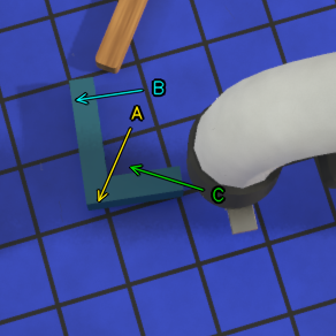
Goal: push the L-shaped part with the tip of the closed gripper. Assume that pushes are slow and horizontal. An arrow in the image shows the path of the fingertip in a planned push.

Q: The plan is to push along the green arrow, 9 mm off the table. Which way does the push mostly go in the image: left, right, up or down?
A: left

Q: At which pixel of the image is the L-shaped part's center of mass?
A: [110, 159]

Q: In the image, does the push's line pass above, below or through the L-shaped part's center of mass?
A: Through it

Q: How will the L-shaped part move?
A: It slides along with almost no turn.
